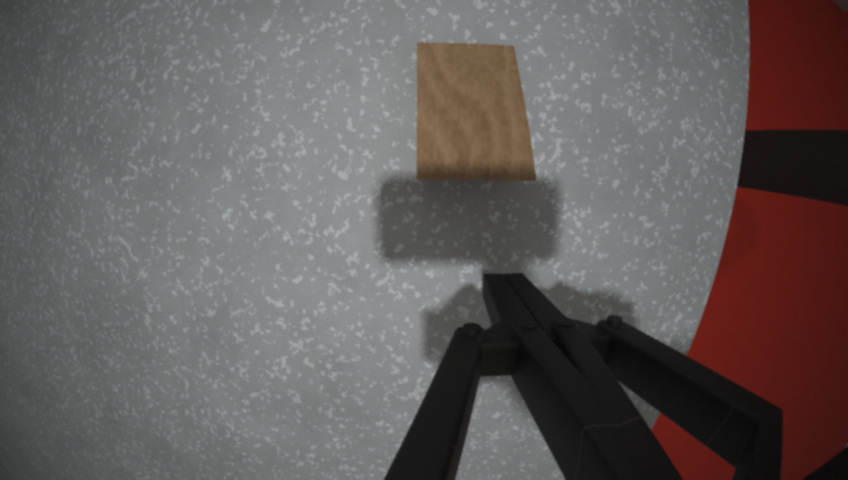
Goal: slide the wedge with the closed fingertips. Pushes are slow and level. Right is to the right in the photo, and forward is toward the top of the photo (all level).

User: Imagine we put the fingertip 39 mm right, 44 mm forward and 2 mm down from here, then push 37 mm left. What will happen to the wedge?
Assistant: It slides, and turns clockwise by about 15° (seen from above).
